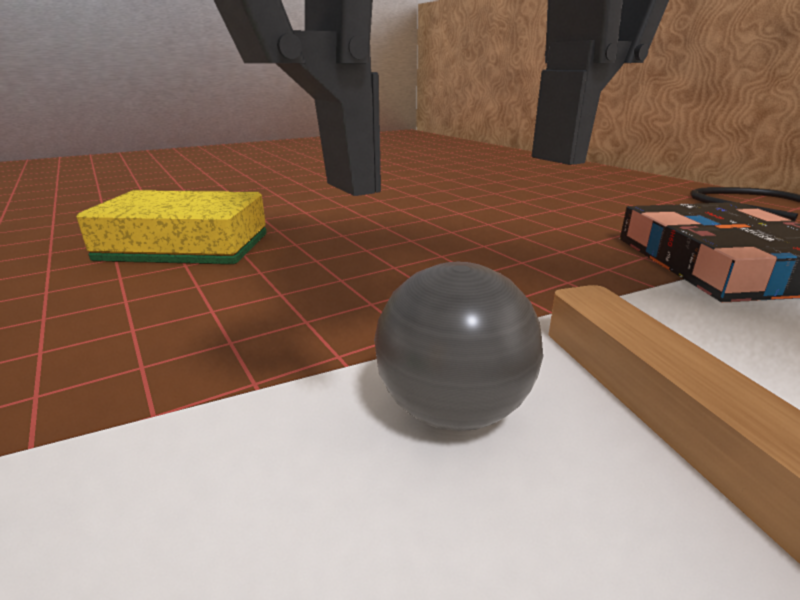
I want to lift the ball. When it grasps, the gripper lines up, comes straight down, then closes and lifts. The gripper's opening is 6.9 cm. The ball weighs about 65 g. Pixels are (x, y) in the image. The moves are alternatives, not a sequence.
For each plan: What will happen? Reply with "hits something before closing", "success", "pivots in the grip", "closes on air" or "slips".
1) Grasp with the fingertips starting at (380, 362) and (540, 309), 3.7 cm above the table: success
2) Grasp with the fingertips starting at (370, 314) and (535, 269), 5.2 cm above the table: slips
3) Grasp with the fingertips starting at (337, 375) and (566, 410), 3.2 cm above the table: slips
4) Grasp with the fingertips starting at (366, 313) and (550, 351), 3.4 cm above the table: success
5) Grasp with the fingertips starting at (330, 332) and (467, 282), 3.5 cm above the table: slips
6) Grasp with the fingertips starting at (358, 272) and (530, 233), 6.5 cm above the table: closes on air
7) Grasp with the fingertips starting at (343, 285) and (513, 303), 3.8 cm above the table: hits something before closing
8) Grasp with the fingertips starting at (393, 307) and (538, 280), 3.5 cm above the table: hits something before closing
